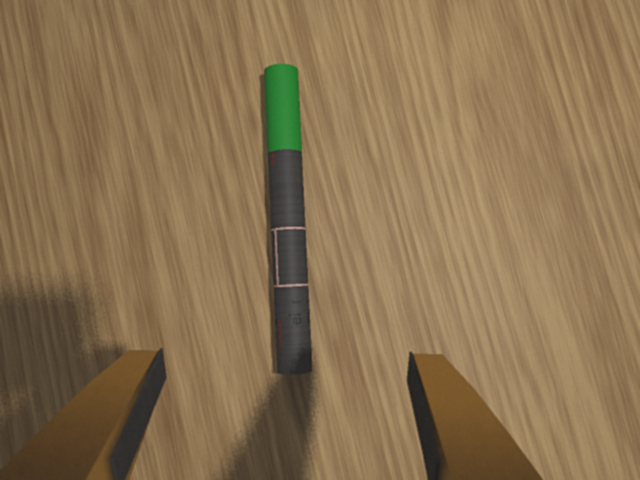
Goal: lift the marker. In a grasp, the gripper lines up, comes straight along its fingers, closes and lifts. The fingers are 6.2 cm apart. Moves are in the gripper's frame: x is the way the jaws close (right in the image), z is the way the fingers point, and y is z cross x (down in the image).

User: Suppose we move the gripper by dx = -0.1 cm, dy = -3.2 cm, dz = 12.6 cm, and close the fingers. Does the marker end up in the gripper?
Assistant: No

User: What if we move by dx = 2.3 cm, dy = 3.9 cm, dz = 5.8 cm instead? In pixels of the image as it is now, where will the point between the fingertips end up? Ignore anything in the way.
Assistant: [357, 351]

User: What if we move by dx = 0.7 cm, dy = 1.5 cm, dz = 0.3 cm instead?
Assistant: [314, 401]

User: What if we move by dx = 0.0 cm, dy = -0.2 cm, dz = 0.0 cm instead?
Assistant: [286, 359]

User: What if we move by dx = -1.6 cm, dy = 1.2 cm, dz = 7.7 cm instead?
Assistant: [259, 266]
